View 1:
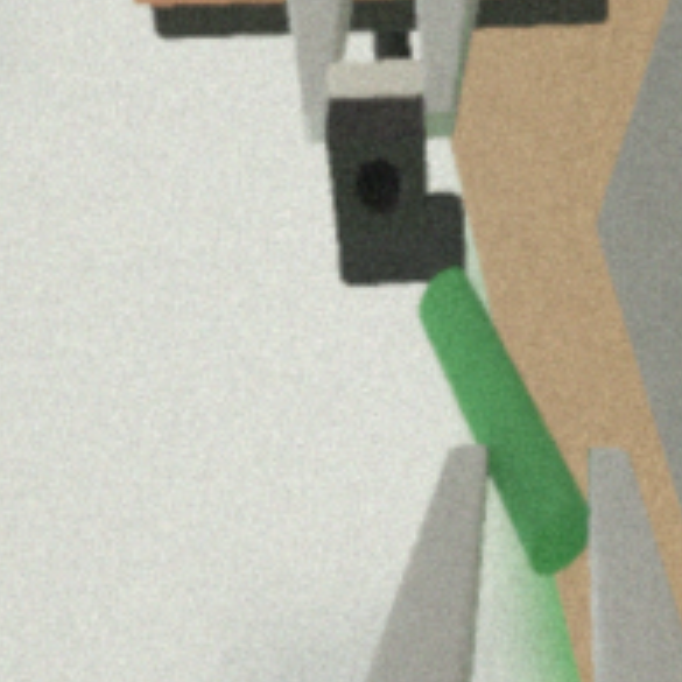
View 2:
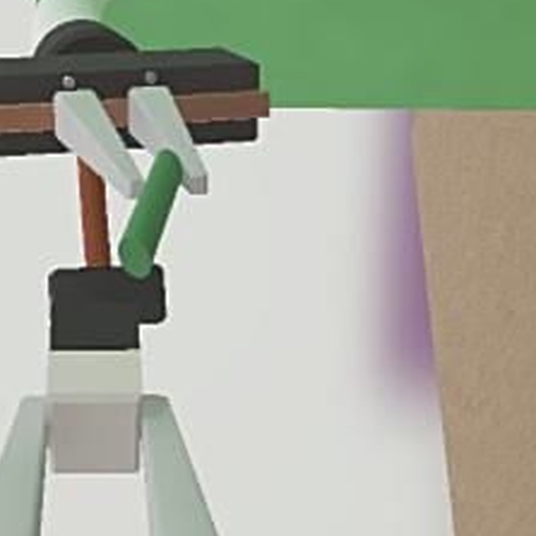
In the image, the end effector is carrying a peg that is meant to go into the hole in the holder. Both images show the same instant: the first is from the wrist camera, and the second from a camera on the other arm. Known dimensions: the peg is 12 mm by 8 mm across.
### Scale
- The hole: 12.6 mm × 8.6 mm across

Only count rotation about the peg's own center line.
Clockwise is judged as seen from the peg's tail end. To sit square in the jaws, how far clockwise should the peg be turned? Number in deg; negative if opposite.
-21

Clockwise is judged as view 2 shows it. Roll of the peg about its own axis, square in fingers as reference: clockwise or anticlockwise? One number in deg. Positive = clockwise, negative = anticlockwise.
-21
